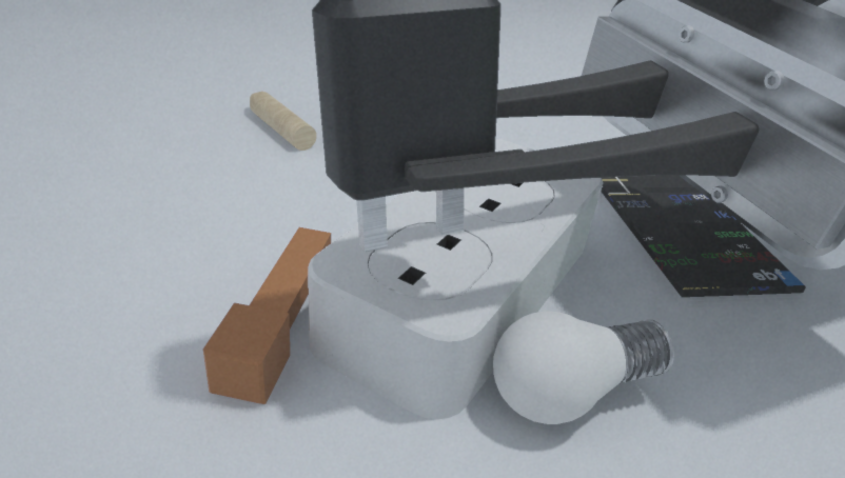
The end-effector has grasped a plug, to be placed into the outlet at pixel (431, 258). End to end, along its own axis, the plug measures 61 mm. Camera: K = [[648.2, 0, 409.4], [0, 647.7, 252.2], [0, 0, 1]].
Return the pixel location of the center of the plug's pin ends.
(412, 239)
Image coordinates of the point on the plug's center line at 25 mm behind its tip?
(410, 148)
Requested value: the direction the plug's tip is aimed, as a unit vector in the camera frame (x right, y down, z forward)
[0.02, 0.89, 0.46]
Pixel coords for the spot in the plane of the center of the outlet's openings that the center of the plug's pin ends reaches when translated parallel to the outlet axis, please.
(407, 291)
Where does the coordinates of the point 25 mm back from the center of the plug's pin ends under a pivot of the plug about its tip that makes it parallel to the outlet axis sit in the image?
(421, 154)
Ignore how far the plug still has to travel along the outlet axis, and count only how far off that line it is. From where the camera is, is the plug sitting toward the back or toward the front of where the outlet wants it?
front
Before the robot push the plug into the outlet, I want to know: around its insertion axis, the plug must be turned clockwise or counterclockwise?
Counterclockwise
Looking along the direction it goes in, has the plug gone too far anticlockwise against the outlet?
No
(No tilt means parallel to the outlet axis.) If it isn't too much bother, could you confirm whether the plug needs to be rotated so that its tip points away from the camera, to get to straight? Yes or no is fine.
Yes
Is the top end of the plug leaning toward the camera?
No
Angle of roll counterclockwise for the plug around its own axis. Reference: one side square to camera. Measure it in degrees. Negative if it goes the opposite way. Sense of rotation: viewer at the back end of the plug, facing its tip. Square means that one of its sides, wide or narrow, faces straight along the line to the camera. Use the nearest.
+23
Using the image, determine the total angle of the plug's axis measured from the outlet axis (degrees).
10 degrees
